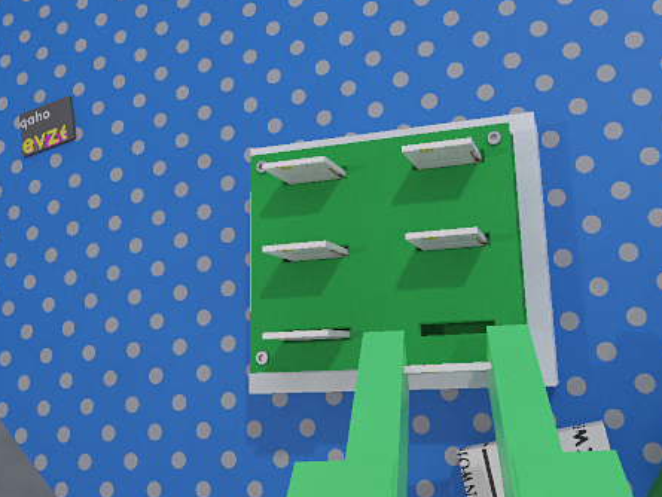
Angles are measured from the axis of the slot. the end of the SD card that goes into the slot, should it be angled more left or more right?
right
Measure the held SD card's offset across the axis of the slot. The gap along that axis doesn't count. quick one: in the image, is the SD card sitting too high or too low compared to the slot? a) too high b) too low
b
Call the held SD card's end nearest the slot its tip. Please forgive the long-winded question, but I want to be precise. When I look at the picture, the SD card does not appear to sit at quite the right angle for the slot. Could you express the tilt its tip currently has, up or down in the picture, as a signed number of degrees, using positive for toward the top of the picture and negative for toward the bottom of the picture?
-3°
